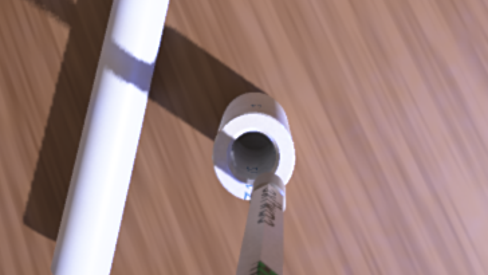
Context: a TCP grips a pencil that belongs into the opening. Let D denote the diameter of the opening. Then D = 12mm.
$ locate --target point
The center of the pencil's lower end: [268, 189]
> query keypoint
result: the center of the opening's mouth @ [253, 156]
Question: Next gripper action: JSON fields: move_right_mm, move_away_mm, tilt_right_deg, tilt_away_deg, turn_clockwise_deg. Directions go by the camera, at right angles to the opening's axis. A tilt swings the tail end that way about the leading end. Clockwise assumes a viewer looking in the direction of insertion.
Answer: {"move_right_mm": -4.0, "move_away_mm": -6.3, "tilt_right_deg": 3, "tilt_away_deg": 2, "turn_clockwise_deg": 0}
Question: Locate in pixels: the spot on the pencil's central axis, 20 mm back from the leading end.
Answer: [265, 218]
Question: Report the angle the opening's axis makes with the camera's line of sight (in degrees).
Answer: 15
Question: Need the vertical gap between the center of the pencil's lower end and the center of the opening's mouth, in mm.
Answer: 5
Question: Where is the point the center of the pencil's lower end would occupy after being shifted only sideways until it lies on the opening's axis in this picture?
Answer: [252, 161]
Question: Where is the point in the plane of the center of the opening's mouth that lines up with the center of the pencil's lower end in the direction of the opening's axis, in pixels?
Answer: [268, 182]
